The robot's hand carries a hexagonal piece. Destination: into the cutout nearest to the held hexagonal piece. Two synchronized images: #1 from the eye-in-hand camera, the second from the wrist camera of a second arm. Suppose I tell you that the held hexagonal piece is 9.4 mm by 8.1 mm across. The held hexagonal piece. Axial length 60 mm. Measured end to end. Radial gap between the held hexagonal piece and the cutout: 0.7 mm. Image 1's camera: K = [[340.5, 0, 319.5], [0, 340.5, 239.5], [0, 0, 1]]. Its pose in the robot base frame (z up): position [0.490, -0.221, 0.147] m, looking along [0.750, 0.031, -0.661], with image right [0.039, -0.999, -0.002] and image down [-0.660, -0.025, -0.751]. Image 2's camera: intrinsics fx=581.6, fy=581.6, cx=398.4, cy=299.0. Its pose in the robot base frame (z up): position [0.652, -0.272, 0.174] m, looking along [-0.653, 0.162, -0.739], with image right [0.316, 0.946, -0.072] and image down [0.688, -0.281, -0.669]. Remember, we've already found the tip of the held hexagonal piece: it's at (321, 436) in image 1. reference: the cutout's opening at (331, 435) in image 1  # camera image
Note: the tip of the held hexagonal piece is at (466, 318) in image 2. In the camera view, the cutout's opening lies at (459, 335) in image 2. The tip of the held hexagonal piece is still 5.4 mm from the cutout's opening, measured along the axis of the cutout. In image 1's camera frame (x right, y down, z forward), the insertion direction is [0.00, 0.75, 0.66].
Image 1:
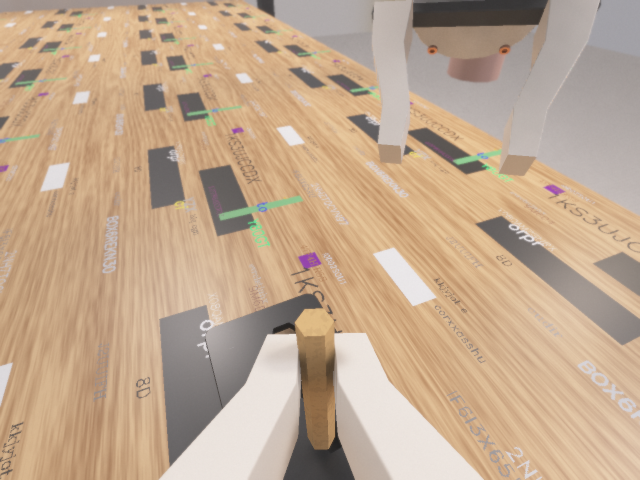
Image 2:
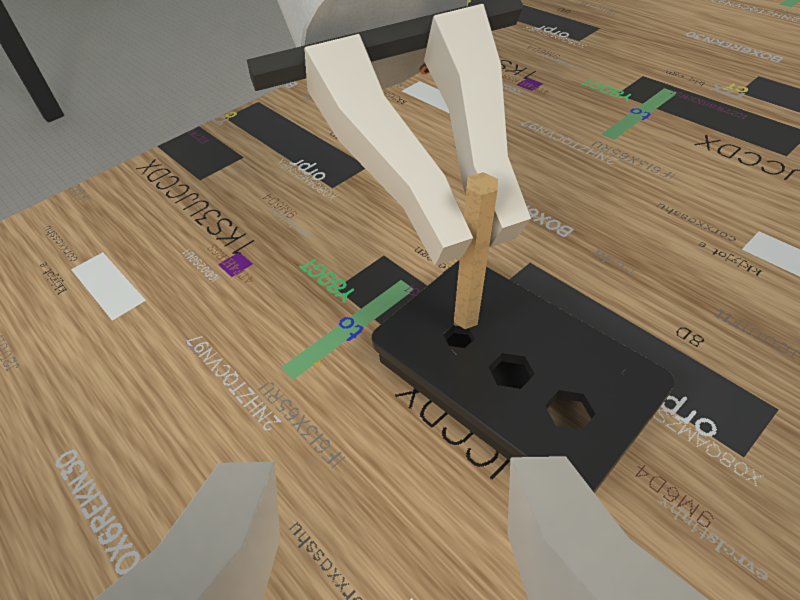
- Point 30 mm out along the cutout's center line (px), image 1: (333, 397)
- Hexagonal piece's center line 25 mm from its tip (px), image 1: (319, 398)
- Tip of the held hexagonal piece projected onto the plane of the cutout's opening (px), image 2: (465, 328)
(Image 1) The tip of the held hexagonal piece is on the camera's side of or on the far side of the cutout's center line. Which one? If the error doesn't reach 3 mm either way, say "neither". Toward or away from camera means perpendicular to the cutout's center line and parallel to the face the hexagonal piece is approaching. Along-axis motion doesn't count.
neither
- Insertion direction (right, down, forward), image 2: [0.07, 0.67, 0.74]
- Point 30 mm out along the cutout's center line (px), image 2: (459, 275)
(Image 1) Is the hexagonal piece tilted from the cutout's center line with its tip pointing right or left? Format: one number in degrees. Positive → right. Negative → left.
1.8
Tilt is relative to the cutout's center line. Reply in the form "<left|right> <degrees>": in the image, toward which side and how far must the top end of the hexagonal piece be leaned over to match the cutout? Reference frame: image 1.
right 1.8
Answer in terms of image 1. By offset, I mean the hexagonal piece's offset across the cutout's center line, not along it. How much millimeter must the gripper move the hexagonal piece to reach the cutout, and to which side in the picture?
3.5 mm to the right
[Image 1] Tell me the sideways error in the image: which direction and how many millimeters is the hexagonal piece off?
Left, 3.5 mm
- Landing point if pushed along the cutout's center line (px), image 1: (321, 442)
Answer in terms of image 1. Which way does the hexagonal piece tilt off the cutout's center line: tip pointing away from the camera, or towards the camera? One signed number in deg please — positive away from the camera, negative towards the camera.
-4.4
